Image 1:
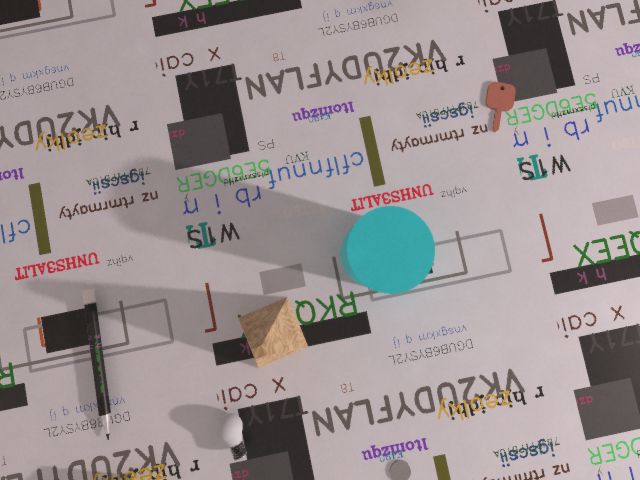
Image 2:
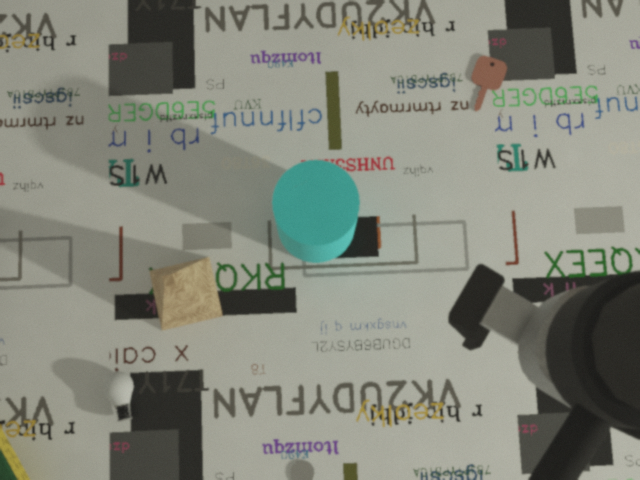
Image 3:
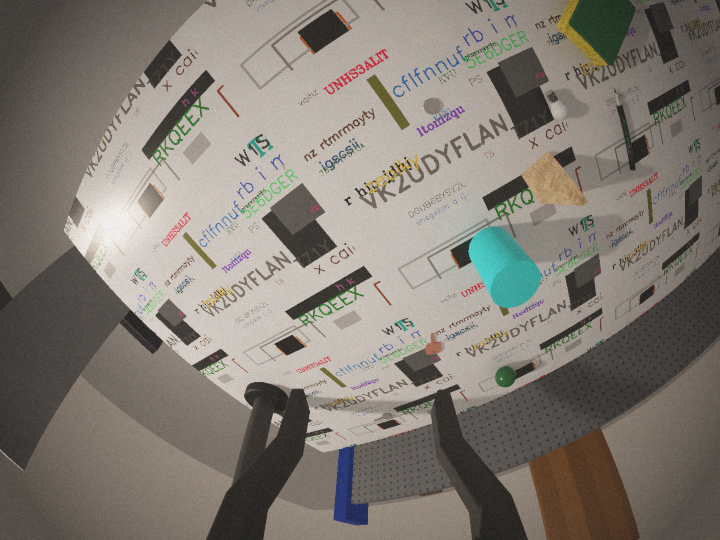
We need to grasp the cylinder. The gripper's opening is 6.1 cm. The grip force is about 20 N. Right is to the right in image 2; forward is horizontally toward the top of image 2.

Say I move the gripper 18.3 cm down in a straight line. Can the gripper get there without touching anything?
Yes
